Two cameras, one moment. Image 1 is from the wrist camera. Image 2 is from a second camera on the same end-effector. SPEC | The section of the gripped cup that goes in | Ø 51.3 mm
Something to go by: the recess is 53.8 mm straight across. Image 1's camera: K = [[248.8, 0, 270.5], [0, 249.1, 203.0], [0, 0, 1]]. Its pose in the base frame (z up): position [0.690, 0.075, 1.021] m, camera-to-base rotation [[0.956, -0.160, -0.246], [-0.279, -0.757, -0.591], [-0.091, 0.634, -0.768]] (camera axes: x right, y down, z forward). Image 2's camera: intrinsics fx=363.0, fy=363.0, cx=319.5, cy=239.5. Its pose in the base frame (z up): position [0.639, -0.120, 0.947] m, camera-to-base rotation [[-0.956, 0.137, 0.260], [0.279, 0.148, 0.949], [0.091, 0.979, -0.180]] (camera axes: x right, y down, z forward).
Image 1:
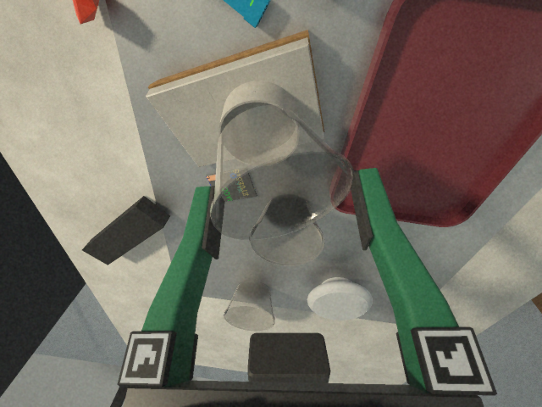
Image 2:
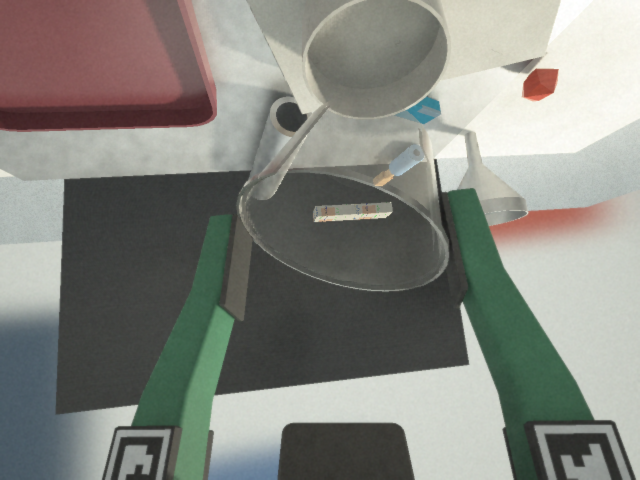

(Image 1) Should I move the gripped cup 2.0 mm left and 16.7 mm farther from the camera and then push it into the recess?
Not yet. Tilt the gripped cup's tail end 18 degrees left and 4 degrees closer to the camera, pivoting on its leading end. Then make that move, and push it straight in.
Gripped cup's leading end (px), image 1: (261, 143)
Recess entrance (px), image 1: (259, 137)
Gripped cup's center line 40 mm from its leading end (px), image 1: (282, 198)
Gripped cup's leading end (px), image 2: (365, 150)
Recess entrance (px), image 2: (374, 68)
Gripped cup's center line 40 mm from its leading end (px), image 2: (339, 233)
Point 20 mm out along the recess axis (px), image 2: (379, 107)
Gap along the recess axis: 26.4 mm
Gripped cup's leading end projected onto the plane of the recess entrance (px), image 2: (361, 100)
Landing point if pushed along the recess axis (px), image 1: (263, 117)
